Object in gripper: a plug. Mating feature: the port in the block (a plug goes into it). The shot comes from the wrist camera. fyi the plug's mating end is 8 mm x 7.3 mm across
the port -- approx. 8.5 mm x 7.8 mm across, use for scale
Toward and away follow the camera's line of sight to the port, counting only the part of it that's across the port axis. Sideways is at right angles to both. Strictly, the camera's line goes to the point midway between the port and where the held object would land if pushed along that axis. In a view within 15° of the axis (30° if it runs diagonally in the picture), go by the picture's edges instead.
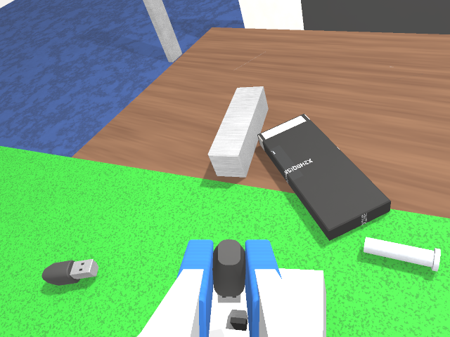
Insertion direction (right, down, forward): [0.25, 0.68, 0.69]
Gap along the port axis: 20.3 mm
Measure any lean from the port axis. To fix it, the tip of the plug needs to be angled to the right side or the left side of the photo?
It needs to be angled to the right side.
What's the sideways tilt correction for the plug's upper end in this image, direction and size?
Left, 12°
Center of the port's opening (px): (237, 319)
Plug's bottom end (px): (229, 293)
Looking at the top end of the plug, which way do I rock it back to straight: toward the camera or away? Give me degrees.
Away from the camera, 8°
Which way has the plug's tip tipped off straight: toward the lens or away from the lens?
Away from the lens, by 8°.
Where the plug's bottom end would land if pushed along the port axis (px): (241, 314)
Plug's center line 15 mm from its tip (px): (229, 274)
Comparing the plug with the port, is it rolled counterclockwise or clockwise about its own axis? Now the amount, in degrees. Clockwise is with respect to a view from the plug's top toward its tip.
11 degrees counterclockwise
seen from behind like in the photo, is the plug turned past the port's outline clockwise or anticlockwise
anticlockwise
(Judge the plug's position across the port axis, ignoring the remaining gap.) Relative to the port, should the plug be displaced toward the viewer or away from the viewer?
Toward the viewer
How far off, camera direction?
0.6 mm too far from the camera.
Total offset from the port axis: 2.5 mm
